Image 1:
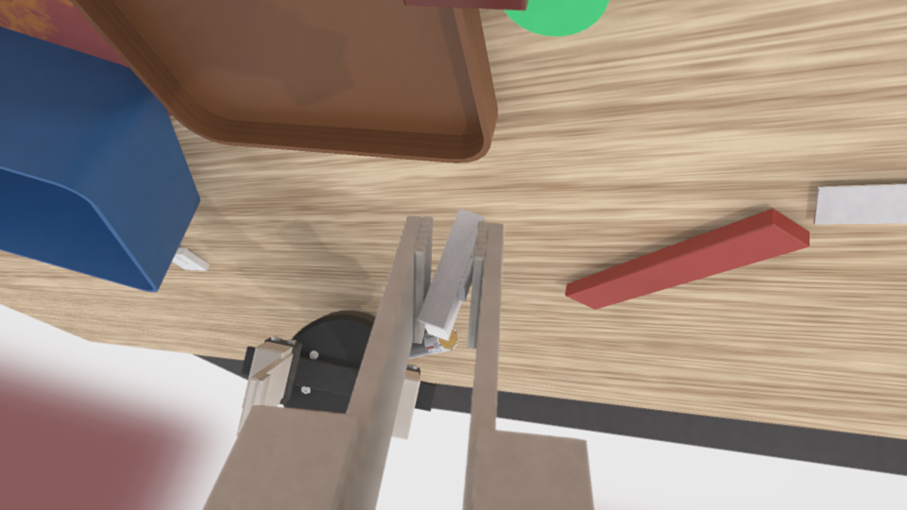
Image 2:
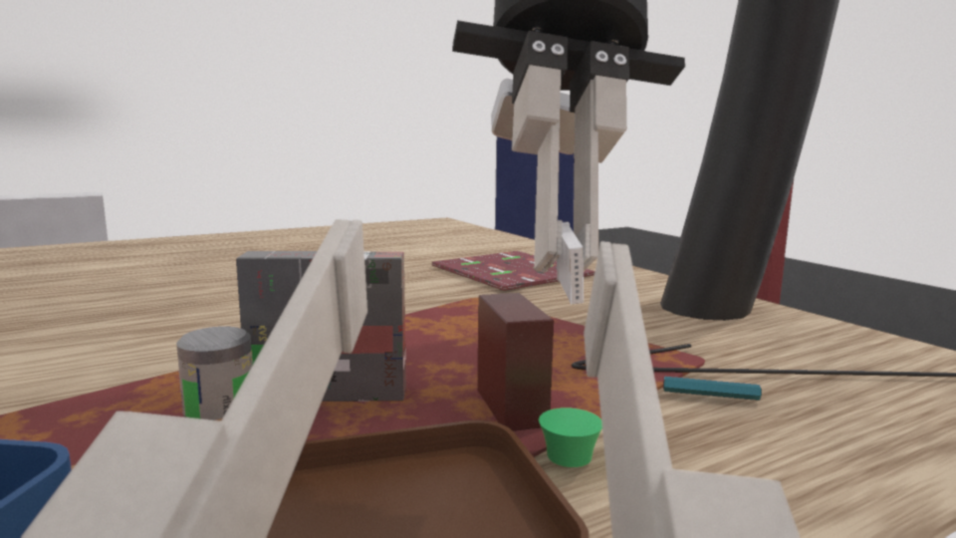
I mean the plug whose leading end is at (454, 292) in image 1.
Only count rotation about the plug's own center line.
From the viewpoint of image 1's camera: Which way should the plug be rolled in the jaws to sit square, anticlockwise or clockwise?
Anticlockwise

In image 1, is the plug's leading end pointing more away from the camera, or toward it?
Away

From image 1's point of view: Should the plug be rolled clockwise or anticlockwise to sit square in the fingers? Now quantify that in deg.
Anticlockwise, 14°

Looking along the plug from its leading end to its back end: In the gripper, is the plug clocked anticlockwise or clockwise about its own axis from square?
Anticlockwise
